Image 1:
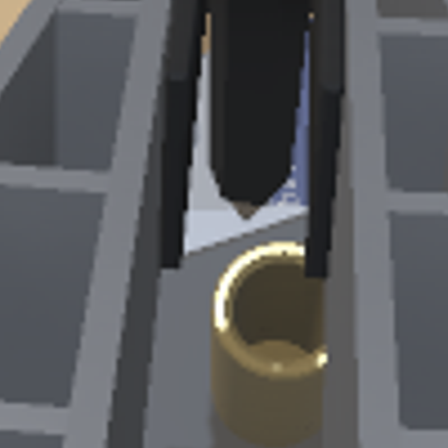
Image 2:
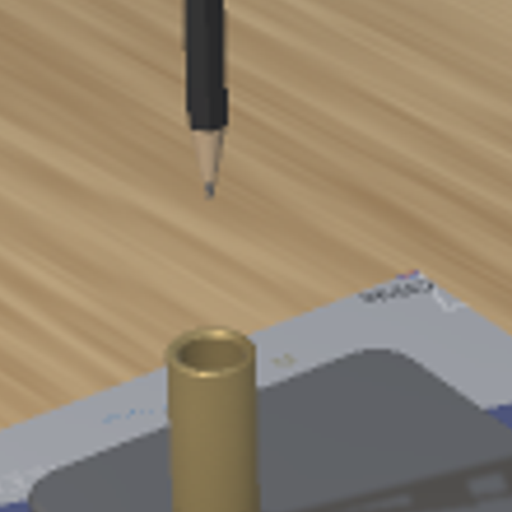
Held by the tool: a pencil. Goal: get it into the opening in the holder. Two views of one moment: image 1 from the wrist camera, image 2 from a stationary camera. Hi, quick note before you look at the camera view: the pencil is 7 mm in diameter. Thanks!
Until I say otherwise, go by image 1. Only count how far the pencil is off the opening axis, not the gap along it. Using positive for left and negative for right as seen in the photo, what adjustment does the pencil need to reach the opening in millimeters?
-4 mm
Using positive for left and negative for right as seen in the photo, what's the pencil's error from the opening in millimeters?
+4 mm
